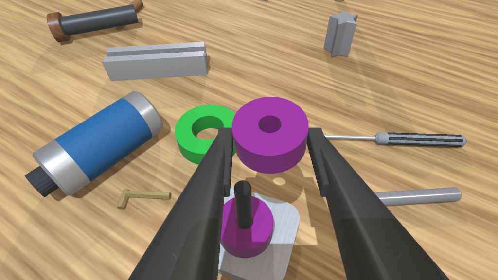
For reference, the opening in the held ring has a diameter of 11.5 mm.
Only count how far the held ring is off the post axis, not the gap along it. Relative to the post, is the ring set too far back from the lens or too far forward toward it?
Too far back from the lens, 16 mm.
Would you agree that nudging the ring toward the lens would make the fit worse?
No
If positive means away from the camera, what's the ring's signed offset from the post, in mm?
+16 mm
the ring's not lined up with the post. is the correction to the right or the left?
to the left
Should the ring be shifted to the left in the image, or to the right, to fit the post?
It should be shifted to the left.
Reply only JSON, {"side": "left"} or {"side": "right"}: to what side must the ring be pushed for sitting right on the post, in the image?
{"side": "left"}
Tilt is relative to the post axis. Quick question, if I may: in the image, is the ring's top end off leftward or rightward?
It is off 3° leftward.
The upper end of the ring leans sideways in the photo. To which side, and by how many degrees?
Left, 3°
